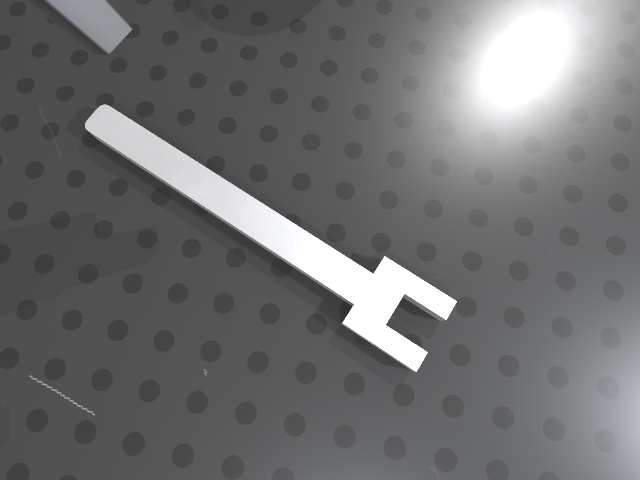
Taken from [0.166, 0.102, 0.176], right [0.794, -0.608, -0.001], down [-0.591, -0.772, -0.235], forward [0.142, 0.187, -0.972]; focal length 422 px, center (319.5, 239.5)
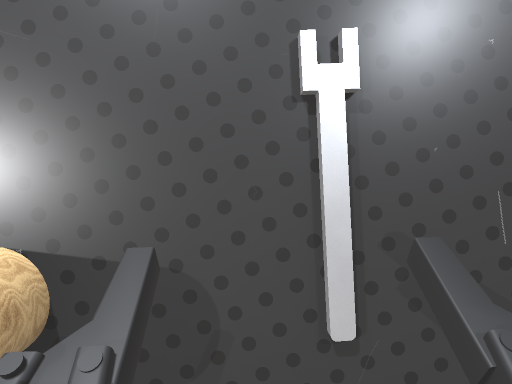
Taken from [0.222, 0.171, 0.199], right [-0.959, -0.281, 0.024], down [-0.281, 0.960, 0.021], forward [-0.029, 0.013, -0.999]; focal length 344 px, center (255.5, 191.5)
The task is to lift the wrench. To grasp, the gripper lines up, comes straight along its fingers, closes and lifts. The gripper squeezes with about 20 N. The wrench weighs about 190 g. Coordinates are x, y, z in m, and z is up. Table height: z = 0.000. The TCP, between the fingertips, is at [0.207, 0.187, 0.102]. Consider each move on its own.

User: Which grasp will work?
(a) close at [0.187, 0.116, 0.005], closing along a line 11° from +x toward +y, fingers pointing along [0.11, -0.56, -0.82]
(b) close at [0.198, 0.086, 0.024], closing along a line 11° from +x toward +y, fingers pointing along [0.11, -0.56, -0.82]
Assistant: (a)

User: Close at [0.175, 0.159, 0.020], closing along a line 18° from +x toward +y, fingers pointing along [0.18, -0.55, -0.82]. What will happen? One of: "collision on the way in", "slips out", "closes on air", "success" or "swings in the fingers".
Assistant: closes on air

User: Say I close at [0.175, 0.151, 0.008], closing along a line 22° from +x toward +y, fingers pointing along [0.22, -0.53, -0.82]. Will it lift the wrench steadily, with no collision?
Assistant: Yes.

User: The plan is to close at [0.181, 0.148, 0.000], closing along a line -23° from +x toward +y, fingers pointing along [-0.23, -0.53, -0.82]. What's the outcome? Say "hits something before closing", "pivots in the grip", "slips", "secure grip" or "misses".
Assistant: hits something before closing
